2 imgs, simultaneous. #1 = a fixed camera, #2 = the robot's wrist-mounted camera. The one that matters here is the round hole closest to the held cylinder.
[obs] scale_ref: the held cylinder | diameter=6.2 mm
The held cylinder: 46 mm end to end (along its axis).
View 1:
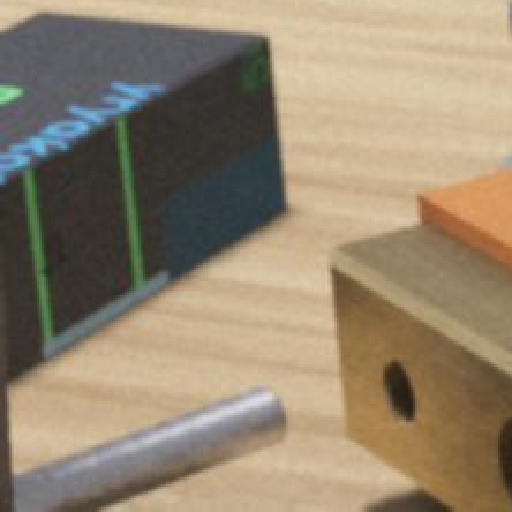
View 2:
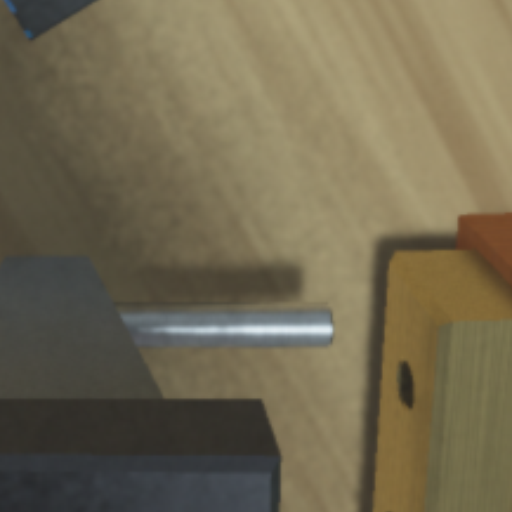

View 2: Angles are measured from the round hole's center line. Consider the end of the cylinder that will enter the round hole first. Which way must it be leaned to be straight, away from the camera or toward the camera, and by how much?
Away from the camera, 3°
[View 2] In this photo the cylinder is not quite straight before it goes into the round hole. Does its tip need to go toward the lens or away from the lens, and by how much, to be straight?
Away from the lens, 3°
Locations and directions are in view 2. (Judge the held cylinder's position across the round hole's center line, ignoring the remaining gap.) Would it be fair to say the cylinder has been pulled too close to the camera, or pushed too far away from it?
pulled
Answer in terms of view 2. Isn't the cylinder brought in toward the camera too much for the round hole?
Yes
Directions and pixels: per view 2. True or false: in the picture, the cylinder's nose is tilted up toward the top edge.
False
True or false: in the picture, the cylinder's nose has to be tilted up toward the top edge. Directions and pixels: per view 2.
True
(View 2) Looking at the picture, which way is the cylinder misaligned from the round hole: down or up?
Up
